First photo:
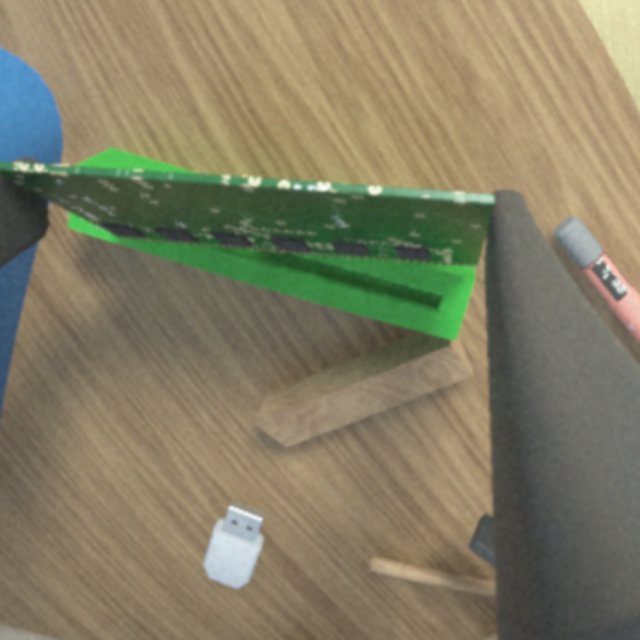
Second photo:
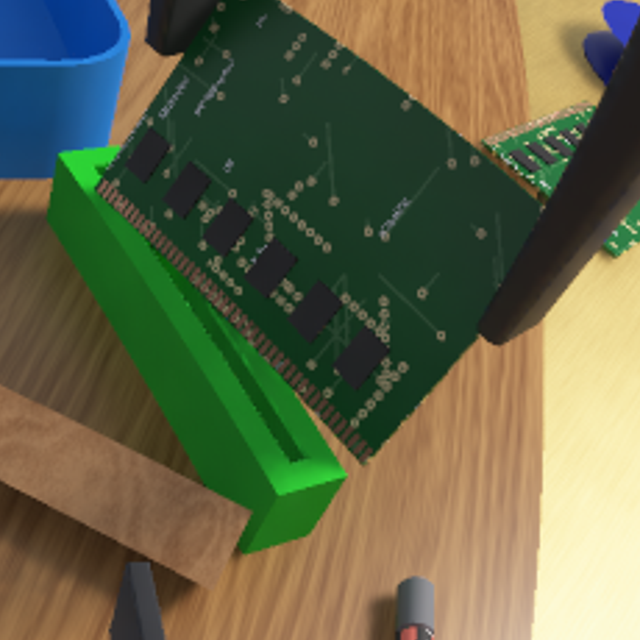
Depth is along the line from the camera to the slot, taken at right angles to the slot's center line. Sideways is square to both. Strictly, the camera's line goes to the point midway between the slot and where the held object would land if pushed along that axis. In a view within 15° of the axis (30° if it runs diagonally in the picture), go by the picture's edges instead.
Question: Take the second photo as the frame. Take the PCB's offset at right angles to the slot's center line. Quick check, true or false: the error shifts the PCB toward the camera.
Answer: True

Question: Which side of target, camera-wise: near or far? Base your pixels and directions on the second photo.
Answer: Near.

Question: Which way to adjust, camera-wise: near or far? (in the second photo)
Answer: Far.

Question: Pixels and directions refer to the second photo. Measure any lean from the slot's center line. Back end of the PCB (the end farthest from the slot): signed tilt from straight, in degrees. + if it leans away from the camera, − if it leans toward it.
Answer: 25°

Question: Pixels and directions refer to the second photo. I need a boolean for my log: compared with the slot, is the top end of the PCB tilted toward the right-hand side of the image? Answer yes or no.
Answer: yes

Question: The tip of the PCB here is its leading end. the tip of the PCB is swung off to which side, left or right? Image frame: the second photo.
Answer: left

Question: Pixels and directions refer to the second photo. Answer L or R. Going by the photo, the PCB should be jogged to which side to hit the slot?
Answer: L

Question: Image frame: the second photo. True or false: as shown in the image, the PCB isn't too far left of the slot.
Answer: True
